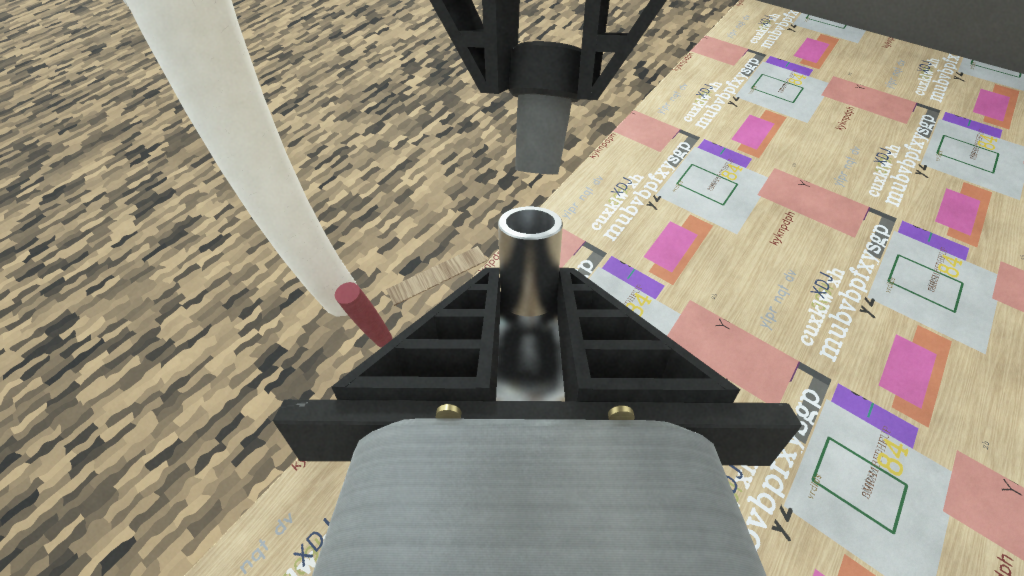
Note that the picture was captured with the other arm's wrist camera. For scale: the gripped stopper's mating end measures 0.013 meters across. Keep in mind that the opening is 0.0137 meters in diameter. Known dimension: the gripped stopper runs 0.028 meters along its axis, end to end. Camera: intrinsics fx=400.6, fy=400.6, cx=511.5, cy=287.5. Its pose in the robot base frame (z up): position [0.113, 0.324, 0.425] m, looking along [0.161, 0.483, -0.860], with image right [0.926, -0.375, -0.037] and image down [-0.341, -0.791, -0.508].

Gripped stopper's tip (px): (536, 171)
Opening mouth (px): (530, 221)
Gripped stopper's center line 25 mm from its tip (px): (548, 63)
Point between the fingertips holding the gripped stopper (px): (544, 91)
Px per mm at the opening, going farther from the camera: 1.8
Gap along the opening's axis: 14 mm
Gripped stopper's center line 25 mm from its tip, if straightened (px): (540, 62)
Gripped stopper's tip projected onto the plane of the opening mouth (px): (535, 219)
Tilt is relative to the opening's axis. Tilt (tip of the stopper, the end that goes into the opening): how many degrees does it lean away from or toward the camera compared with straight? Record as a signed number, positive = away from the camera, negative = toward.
-18.9°
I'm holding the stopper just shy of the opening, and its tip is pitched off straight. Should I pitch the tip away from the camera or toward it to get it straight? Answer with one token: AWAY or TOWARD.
AWAY
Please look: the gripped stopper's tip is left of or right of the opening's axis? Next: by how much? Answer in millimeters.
Right, 1 mm
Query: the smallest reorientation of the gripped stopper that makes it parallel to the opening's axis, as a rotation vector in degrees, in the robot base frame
[15, -12, 2]
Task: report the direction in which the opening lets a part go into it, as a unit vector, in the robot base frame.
[-0.16, -0.32, -0.94]
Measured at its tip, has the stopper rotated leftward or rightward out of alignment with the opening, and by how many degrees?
Leftward, 4.8°
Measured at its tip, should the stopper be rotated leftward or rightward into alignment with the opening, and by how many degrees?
Rightward, 4.8°
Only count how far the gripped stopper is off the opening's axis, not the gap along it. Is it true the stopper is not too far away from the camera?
No
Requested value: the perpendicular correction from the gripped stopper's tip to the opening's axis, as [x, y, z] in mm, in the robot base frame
[-1.7, -0.4, 0.4]
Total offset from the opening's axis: 2 mm
